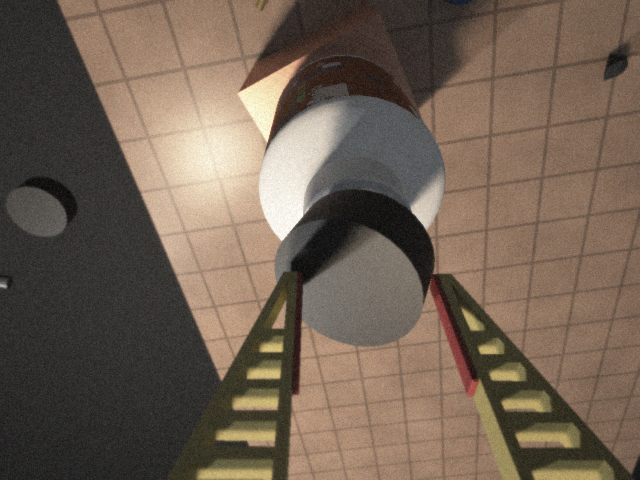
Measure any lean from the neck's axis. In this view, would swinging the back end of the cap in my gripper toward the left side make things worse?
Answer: Yes
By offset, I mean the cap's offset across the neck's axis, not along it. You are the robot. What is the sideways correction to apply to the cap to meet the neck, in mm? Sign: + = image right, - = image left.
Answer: -0.6 mm
